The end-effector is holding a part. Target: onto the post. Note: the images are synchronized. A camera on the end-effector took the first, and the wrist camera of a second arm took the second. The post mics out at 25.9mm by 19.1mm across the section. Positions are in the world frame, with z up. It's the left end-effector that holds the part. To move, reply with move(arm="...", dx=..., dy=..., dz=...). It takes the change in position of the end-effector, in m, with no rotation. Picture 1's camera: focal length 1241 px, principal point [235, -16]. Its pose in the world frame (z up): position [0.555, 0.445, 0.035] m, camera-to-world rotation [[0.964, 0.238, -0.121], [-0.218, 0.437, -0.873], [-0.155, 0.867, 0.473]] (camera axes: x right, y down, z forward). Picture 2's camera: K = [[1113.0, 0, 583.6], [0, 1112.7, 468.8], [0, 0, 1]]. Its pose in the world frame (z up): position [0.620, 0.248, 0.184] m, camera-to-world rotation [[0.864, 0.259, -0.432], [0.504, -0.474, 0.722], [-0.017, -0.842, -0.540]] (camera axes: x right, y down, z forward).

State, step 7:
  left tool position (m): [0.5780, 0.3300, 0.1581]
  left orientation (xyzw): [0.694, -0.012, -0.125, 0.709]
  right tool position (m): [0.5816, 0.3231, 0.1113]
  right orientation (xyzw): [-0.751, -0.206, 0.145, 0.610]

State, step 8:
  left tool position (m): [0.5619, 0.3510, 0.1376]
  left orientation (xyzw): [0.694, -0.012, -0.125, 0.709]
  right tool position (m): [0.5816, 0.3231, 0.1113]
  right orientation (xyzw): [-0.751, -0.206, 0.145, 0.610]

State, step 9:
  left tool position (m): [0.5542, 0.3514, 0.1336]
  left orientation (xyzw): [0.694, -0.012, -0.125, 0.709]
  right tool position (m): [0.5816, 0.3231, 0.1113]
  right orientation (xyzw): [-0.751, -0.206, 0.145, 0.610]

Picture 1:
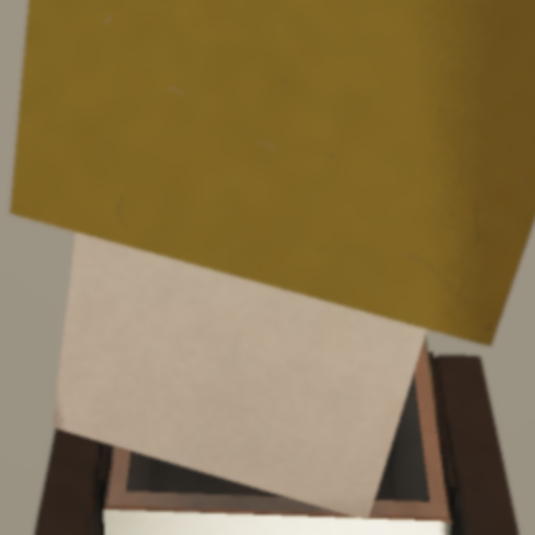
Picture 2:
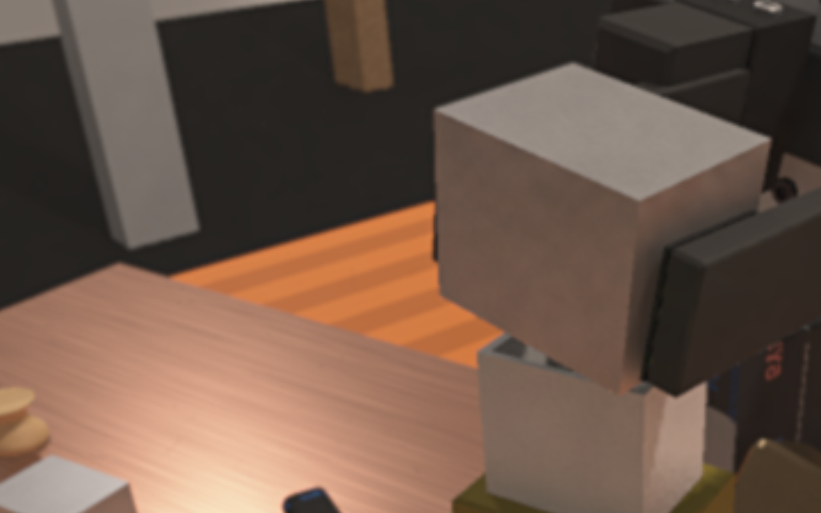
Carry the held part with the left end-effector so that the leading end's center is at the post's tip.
move(arm="left", dx=-0.0039, dy=0.0079, dz=-0.0091)

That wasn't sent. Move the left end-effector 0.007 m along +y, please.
move(arm="left", dx=0.0000, dy=0.0070, dz=0.0000)
